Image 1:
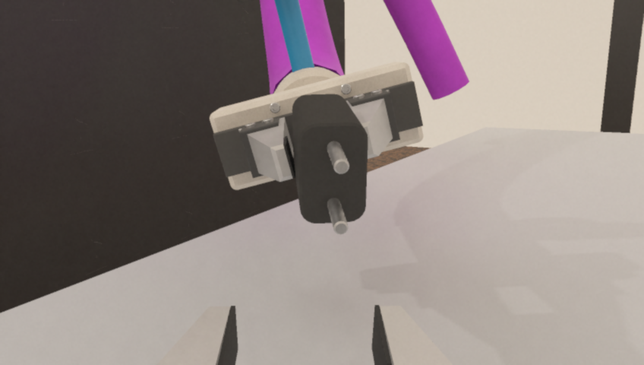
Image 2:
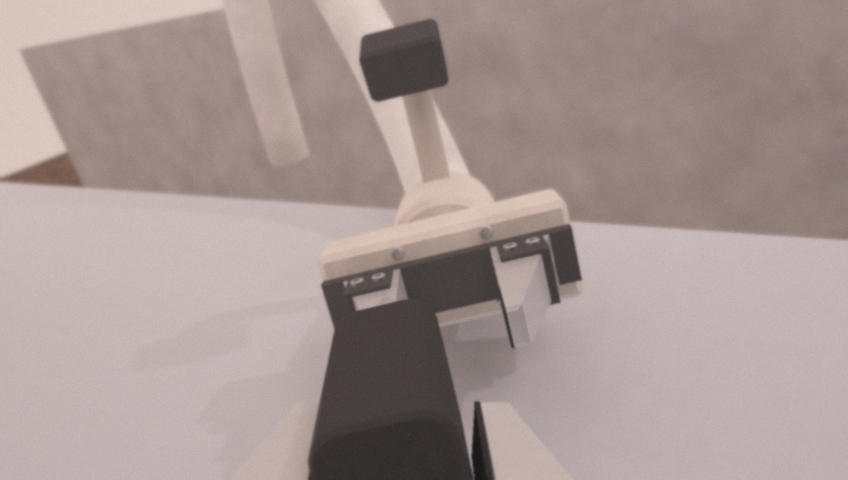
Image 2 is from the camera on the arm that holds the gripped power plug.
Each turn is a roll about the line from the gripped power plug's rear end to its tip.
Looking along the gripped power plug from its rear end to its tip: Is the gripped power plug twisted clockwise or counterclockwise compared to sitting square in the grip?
Counterclockwise
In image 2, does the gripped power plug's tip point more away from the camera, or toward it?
Away
